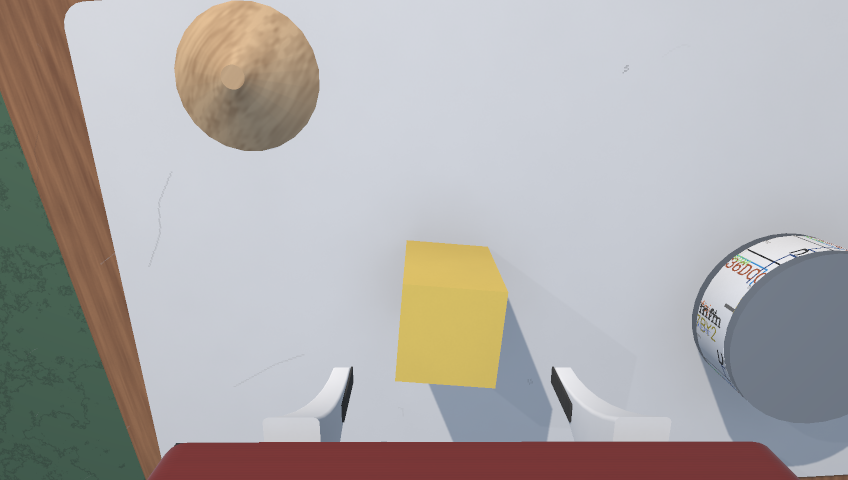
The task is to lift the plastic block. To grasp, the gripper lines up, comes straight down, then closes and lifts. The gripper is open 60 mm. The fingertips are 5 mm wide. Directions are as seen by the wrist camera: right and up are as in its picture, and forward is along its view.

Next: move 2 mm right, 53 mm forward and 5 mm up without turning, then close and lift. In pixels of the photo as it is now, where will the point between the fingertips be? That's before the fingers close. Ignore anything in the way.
[451, 328]

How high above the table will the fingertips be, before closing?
58 mm

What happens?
It's held firmly, and lifts cleanly.

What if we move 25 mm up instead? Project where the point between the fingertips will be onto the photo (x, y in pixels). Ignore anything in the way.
[452, 292]

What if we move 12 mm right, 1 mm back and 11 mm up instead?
[493, 338]

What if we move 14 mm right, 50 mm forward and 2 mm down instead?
[480, 347]
